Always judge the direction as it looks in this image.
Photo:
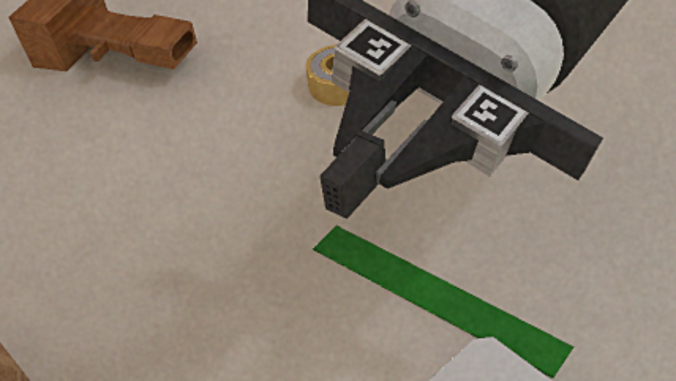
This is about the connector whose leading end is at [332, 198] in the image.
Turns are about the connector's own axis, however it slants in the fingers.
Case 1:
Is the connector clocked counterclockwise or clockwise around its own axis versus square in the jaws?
Counterclockwise
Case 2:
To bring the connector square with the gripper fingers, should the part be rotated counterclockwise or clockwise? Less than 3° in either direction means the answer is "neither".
Clockwise
